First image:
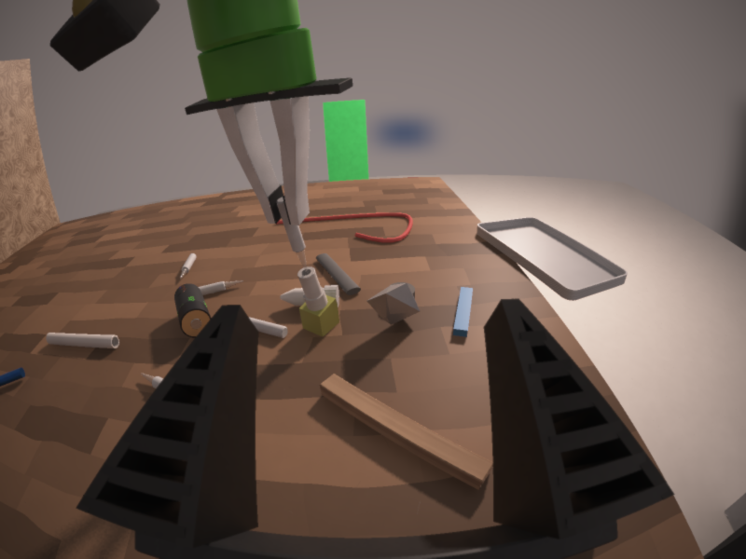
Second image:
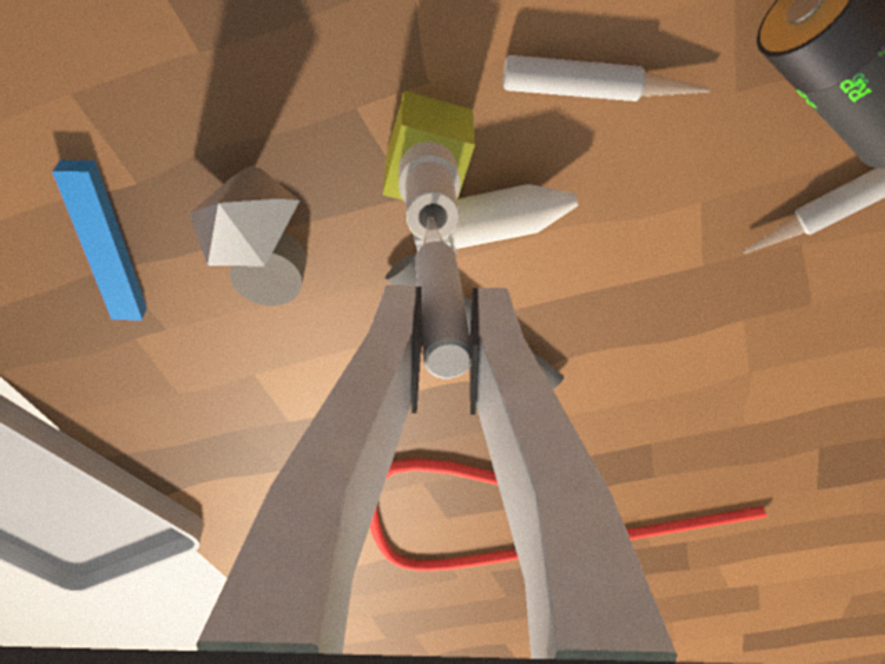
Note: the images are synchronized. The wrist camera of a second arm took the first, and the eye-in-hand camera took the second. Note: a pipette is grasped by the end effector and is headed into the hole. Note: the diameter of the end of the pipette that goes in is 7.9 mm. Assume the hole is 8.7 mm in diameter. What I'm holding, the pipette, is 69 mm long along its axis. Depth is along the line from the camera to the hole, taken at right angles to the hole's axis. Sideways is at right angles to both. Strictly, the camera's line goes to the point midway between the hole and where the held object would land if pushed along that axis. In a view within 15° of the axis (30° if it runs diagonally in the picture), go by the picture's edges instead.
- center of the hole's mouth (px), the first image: (306, 272)
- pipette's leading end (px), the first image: (306, 271)
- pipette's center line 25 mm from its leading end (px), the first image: (298, 247)
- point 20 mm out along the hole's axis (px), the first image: (299, 253)
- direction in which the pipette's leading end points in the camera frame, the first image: [0.16, 0.77, 0.61]
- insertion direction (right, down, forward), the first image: [0.16, 0.75, 0.64]
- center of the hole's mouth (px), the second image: (432, 217)
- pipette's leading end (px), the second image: (430, 218)
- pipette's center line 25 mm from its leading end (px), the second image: (435, 260)
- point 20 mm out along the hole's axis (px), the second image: (436, 248)
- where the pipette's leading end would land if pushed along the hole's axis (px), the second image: (430, 218)
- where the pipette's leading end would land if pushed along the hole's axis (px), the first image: (306, 271)

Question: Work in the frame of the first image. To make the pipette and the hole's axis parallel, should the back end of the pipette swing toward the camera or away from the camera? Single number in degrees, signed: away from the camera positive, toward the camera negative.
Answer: -2

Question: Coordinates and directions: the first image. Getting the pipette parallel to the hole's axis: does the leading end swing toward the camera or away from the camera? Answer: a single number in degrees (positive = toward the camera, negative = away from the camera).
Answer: -2

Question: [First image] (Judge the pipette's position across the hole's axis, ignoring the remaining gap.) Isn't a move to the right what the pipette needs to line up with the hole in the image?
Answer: No
